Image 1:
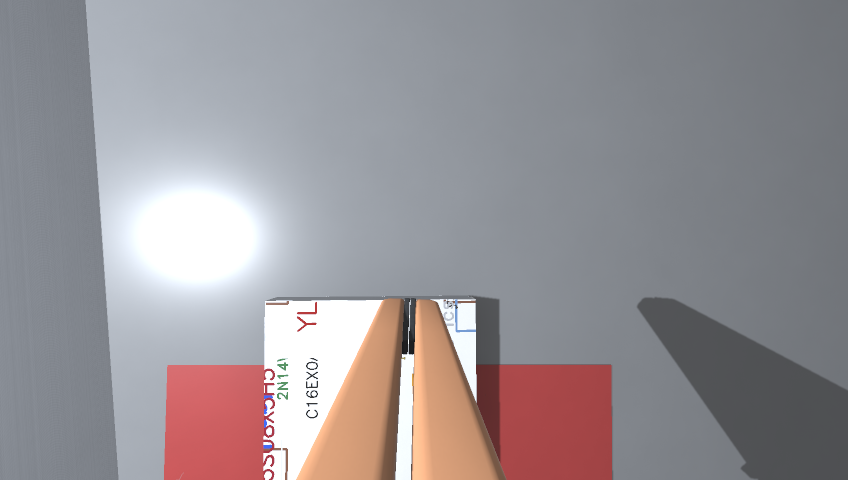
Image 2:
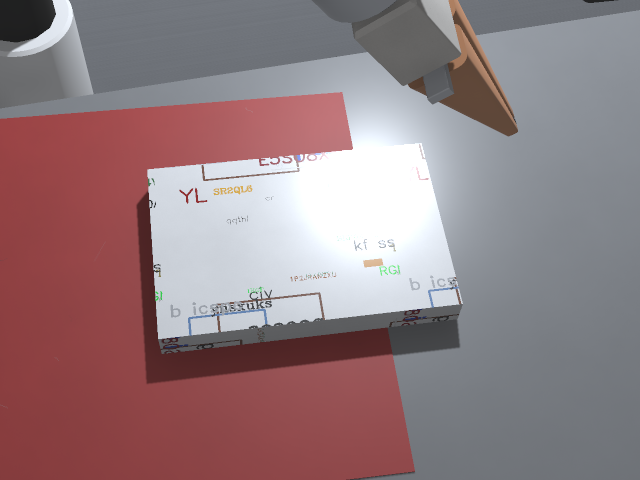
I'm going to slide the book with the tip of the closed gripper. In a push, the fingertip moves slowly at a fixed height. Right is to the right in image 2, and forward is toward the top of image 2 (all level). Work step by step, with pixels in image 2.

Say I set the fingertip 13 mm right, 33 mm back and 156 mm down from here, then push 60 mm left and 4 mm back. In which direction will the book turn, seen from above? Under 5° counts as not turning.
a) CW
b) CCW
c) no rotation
Center of mass: [298, 242]
Path: [488, 296] to [406, 300]
Looking along the push, its line passes 52 mm left of the center of mass.
Pushing on the left turns it clockwise.
Answer: a
